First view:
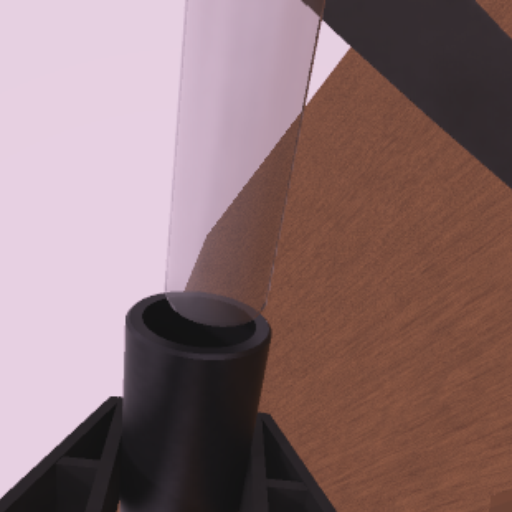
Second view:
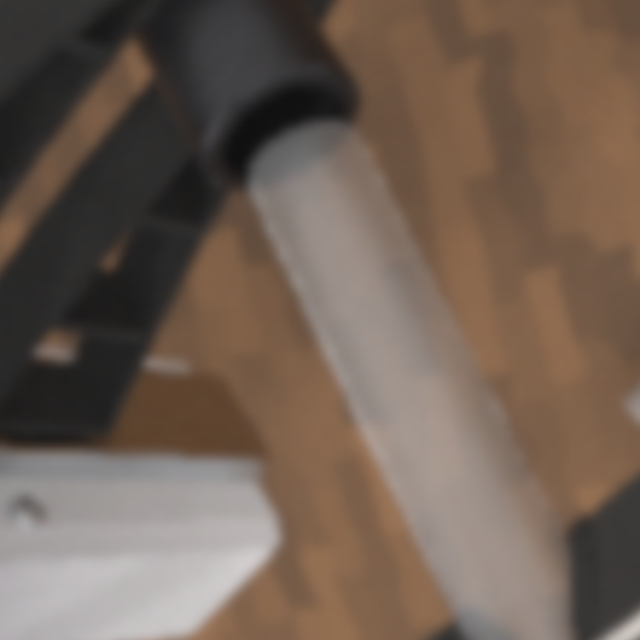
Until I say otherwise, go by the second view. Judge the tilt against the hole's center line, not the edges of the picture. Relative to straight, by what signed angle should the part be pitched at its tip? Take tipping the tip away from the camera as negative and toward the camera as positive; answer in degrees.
-2°
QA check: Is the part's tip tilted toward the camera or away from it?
The tip is tilted 2° toward the camera.
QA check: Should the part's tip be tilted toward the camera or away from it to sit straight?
The tip should be tilted 2° away from the camera.
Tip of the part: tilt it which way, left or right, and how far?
4° to the left
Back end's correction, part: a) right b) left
a
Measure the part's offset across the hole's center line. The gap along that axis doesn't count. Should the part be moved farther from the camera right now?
No
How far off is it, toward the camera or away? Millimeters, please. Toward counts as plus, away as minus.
-1.4 mm
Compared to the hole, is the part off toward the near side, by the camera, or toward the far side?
Toward the far side, 1.4 mm.
